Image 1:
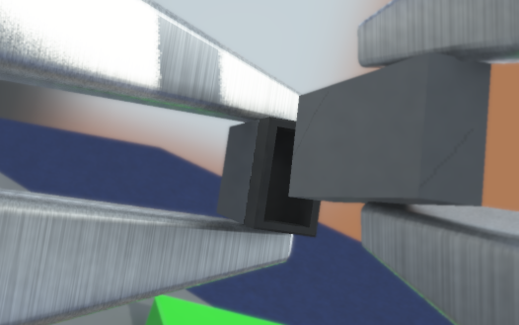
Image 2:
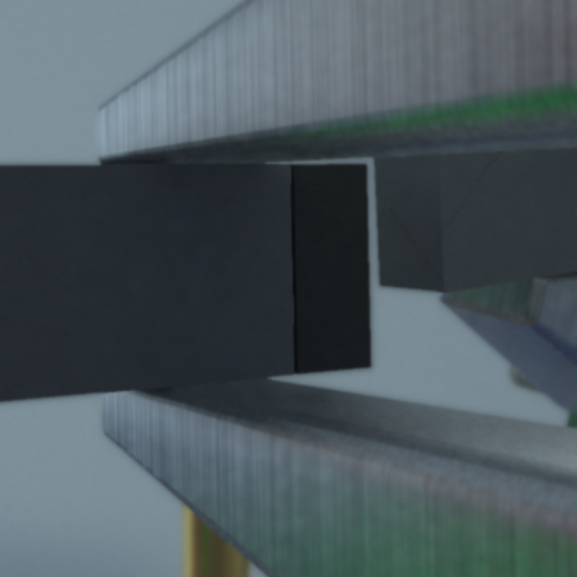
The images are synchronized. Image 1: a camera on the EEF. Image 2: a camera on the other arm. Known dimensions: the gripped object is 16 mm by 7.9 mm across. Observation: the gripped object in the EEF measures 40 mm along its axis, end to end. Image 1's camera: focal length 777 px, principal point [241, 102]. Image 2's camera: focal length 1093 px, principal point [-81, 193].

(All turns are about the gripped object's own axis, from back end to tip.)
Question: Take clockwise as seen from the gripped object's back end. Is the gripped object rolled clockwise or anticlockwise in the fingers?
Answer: Clockwise

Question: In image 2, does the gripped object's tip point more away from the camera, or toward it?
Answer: Toward
